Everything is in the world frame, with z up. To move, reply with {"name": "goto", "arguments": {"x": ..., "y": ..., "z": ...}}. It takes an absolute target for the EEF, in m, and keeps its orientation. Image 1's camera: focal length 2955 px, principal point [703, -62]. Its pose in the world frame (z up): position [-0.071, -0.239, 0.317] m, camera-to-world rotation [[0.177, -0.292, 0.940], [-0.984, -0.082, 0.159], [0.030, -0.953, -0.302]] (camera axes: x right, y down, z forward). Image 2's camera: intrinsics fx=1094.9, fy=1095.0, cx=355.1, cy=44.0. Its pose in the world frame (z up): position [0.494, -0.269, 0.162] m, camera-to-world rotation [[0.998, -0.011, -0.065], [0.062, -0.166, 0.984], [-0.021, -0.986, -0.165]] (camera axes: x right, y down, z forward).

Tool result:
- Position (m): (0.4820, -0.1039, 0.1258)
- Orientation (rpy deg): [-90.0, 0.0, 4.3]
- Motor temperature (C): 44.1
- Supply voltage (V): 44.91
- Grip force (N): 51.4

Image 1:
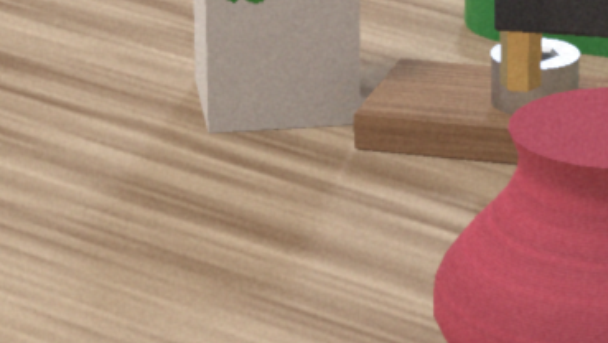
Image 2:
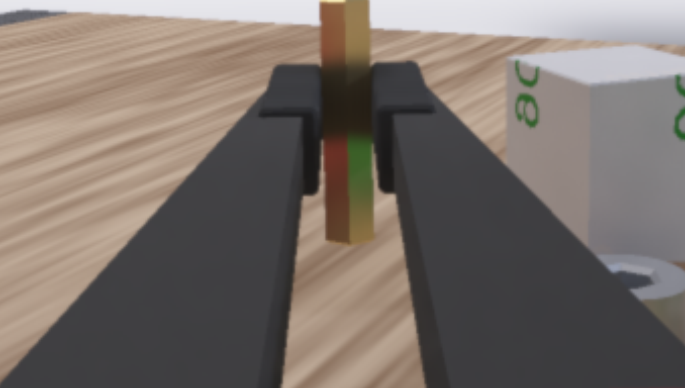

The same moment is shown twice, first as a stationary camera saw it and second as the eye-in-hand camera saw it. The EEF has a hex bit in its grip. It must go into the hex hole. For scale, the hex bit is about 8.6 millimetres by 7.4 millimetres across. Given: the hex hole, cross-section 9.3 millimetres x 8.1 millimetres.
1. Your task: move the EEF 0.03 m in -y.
{"name": "goto", "arguments": {"x": 0.4820, "y": -0.1339, "z": 0.1258}}
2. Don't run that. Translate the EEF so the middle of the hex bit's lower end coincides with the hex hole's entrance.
{"name": "goto", "arguments": {"x": 0.5256, "y": -0.0968, "z": 0.1171}}
